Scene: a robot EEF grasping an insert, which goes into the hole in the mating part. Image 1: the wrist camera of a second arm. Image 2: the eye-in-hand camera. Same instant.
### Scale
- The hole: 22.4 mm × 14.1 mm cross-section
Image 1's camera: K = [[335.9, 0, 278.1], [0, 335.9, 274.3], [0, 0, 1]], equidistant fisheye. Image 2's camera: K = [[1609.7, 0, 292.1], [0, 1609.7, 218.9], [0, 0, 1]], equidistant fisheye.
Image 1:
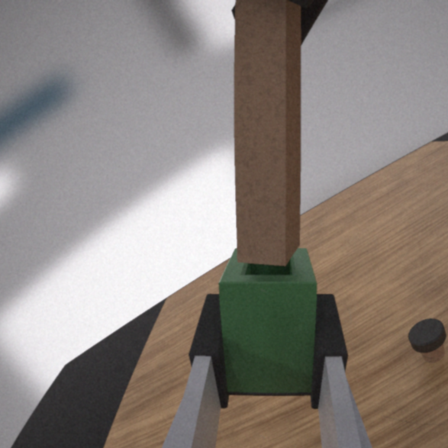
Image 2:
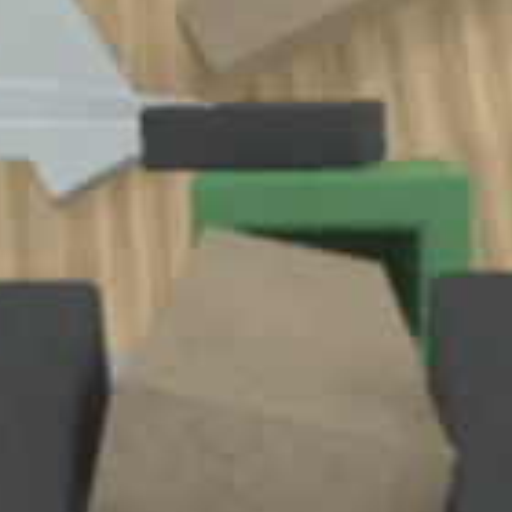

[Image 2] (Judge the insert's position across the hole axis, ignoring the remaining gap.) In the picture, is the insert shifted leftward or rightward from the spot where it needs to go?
It's shifted leftward.
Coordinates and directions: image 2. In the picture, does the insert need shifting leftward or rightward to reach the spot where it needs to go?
It needs shifting rightward.
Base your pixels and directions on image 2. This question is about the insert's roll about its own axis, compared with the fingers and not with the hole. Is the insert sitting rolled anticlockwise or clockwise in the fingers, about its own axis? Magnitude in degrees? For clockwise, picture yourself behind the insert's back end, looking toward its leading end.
clockwise, 14 deg
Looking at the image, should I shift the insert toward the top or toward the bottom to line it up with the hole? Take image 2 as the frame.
Shift it toward the top of the image.
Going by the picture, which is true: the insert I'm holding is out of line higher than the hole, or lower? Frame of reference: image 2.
lower
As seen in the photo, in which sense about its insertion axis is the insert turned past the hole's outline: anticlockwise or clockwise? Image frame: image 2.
clockwise
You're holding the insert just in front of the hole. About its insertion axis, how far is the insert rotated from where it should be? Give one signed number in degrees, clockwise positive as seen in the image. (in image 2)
+14°
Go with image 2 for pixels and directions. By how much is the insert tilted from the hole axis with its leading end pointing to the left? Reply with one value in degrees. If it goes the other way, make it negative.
0
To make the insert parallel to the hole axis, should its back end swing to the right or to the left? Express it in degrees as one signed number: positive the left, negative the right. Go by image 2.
0
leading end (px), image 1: [271, 253]
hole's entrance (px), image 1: [269, 262]
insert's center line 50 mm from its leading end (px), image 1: [270, 82]
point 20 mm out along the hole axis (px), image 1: [268, 200]
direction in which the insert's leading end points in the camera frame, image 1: [0.00, 0.94, 0.34]
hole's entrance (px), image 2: [332, 286]
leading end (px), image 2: [281, 298]
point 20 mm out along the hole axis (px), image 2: [335, 310]
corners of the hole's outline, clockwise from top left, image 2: [241, 232], [420, 228], [422, 339], [244, 343]
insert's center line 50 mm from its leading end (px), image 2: [275, 376]
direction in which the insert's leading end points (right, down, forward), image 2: [0.01, -0.09, 1.00]
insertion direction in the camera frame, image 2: [0.01, -0.09, 1.00]
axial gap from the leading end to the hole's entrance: 4.9 mm
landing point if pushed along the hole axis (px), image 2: [282, 293]
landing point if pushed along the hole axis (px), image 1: [271, 268]
